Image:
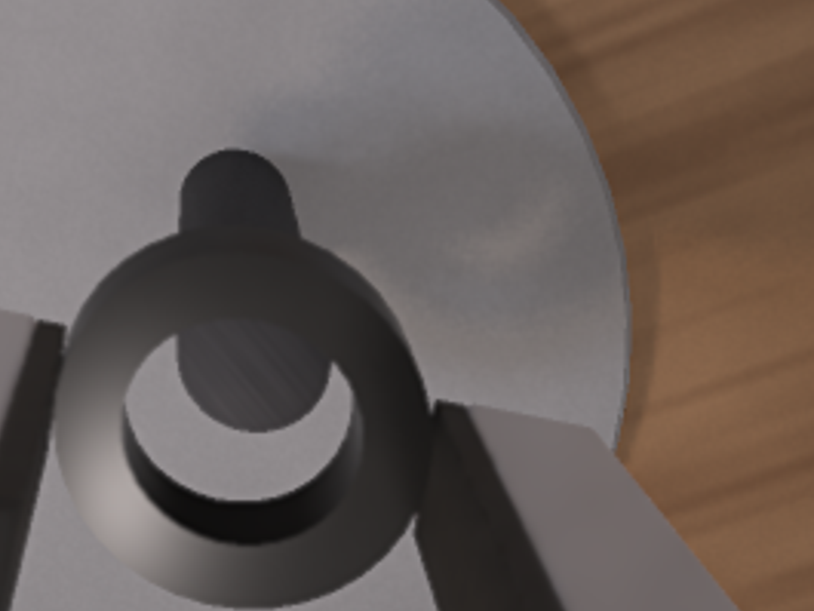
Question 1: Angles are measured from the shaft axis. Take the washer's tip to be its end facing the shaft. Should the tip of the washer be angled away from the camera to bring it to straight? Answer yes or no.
yes
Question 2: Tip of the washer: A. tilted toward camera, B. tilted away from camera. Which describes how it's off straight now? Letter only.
A
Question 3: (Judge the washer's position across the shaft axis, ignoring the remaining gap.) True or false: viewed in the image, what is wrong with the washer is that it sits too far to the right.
False
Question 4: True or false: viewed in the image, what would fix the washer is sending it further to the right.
True
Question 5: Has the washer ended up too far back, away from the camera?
Yes
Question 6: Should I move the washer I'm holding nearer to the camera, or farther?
I should move it nearer.
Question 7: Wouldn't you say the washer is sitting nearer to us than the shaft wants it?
No
